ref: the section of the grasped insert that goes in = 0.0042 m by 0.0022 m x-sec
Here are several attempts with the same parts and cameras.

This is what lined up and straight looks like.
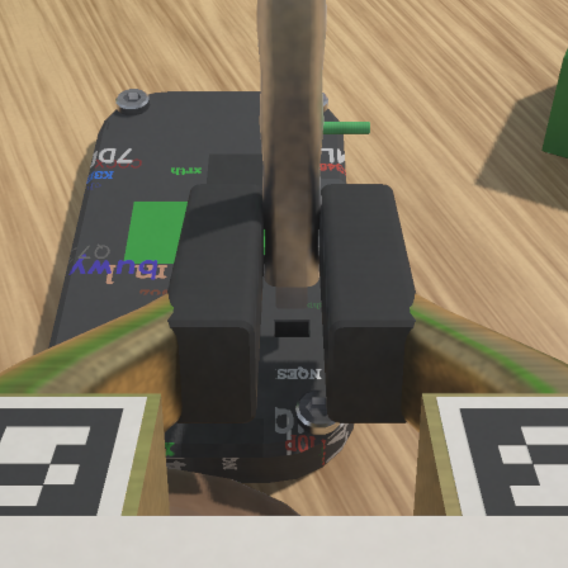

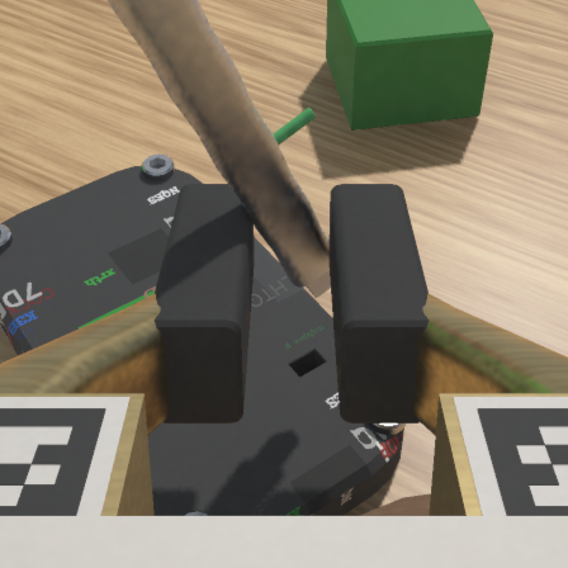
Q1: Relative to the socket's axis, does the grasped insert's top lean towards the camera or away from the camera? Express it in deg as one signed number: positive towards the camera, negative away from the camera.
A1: 14
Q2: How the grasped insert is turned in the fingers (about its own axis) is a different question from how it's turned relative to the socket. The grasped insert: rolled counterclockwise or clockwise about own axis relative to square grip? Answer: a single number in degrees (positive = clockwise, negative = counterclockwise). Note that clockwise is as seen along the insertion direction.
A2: -33
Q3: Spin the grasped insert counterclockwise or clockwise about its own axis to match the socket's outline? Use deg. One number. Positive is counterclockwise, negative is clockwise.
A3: 4
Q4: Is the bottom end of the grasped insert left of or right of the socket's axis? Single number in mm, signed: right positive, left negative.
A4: 2.2
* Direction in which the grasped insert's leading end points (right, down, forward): [0.31, 0.53, 0.79]
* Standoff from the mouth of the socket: 17.2 mm

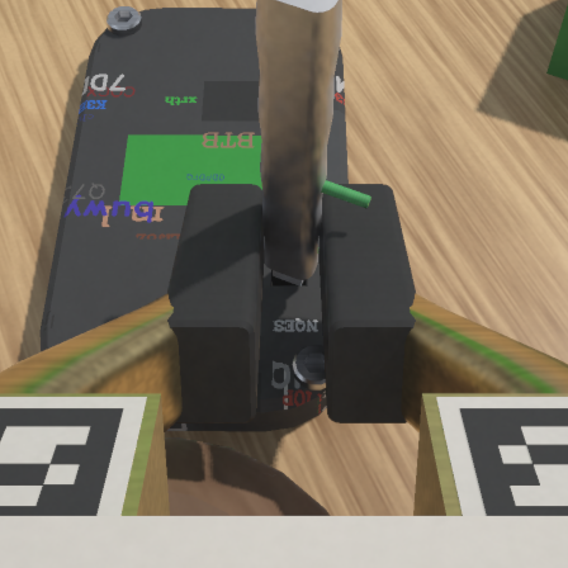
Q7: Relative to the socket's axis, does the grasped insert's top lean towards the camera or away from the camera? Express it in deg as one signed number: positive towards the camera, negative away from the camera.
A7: 12
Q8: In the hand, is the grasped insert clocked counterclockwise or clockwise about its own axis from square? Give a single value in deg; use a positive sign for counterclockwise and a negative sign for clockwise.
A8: -22
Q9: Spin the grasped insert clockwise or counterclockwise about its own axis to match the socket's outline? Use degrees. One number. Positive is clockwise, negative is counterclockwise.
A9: -21
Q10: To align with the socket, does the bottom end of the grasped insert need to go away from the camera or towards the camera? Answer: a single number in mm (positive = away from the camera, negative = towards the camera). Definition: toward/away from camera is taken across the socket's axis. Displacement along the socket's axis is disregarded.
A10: 0.1
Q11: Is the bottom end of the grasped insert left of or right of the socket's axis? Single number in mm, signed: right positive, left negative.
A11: 0.1
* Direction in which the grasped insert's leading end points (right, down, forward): [-0.01, 0.42, 0.91]
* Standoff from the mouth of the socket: 0.5 mm

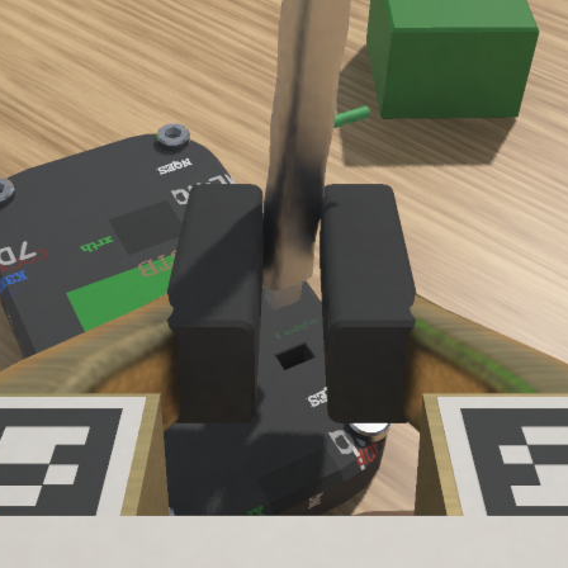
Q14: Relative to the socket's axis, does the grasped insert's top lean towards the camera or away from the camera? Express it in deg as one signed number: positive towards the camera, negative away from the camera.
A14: 0
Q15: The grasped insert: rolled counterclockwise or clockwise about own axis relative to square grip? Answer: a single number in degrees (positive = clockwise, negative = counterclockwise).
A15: -29
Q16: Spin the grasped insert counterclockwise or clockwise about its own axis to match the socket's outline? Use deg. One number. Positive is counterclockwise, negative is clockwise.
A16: -1
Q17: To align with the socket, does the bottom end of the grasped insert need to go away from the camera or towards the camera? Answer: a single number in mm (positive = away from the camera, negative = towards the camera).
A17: -1.0
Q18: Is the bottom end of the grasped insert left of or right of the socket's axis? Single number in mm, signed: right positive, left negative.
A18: -2.1
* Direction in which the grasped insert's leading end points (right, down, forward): [-0.08, 0.70, 0.71]
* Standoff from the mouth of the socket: 10.9 mm

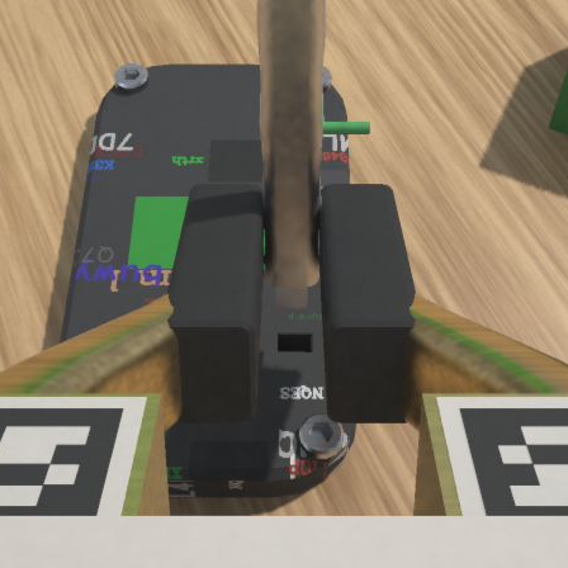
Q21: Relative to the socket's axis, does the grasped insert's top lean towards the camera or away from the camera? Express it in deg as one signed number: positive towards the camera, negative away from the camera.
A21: -10
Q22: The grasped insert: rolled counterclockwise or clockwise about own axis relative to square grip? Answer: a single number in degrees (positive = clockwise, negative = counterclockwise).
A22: 0
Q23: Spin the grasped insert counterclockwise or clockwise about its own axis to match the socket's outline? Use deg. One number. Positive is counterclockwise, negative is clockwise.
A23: 0
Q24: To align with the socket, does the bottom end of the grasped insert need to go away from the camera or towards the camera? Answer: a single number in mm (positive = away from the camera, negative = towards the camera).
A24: -1.3
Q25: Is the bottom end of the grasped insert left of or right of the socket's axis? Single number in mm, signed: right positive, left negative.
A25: -0.5
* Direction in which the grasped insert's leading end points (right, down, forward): [0.00, 0.72, 0.69]
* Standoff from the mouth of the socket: 8.5 mm

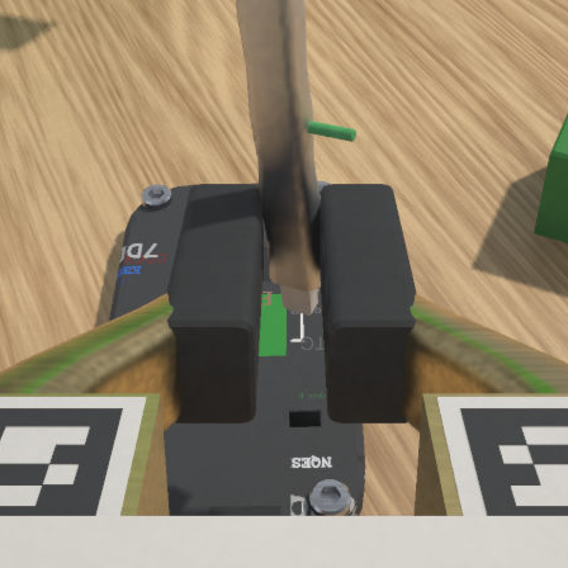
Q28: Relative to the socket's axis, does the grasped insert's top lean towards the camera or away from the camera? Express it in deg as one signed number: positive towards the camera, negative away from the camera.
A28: -4
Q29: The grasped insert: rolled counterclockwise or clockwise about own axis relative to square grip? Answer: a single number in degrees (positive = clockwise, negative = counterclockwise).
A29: 25
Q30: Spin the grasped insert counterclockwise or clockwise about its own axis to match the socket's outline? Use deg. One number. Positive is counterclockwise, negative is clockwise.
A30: 24
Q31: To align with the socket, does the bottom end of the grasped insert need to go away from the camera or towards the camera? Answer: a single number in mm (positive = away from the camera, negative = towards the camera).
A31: 1.1
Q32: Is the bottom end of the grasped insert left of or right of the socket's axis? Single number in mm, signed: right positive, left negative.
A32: -0.1
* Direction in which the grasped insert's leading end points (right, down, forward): [0.08, 0.77, 0.64]
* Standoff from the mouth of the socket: 27.1 mm

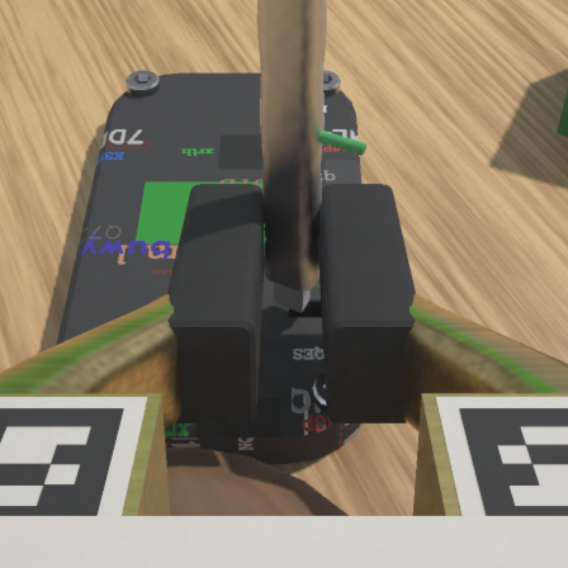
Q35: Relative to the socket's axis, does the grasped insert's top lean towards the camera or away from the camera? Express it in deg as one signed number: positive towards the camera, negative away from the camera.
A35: 0
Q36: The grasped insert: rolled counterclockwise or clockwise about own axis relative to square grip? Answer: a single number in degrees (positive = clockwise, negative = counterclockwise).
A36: 25
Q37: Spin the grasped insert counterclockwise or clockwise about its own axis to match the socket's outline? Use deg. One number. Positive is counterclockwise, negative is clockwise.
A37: 25
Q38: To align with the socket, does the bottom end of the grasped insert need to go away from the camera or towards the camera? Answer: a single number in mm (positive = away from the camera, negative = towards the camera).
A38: 0.5
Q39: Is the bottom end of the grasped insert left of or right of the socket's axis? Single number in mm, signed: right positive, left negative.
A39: -2.1
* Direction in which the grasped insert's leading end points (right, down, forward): [0.00, 0.72, 0.69]
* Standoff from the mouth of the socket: 1.6 mm

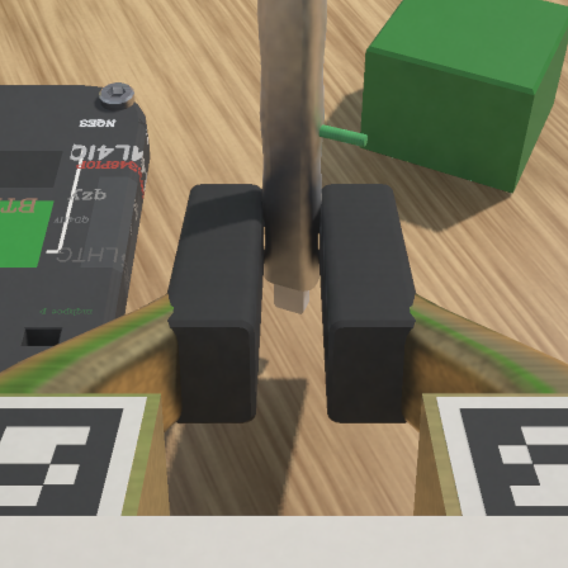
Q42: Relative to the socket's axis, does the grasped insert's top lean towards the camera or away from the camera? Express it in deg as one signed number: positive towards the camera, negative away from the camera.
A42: -3
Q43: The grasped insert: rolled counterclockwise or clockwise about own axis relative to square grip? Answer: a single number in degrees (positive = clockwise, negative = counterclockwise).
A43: 22
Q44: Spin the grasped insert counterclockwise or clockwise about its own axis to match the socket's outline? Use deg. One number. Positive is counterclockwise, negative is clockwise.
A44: 22
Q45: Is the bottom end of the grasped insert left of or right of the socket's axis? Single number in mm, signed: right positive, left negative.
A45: 33.3
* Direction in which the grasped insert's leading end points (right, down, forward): [0.00, 0.75, 0.66]
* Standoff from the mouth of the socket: 0.6 mm
